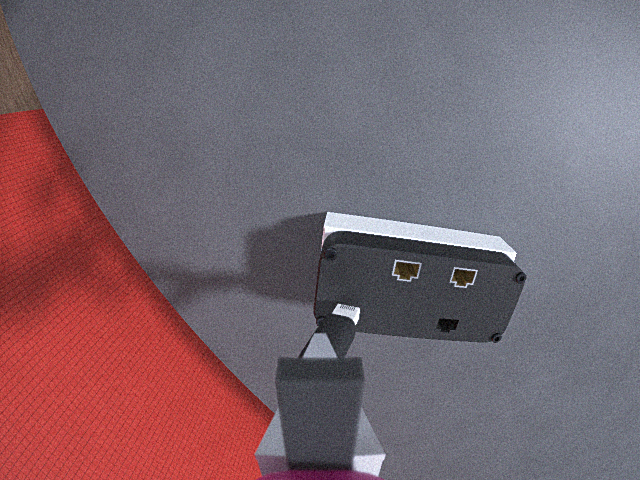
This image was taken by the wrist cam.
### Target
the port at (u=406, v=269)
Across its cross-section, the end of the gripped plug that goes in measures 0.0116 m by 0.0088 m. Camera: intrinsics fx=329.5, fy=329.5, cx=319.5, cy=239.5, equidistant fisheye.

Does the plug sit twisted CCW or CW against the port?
It sits twisted 6° CCW.

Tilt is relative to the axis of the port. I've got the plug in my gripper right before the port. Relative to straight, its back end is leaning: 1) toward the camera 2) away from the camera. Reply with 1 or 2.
1

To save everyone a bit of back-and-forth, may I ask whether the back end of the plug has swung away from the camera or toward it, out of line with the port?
Toward

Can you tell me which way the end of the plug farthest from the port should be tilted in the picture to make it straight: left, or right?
Right

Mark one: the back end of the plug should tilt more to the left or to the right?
right

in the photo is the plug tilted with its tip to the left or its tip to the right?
right

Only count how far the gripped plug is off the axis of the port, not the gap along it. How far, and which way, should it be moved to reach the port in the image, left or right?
32.3 mm right

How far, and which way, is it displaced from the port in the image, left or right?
32.3 mm left

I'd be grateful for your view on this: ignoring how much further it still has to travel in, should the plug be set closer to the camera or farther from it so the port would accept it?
closer

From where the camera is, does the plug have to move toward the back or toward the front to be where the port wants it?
front

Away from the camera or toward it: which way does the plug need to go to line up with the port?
toward
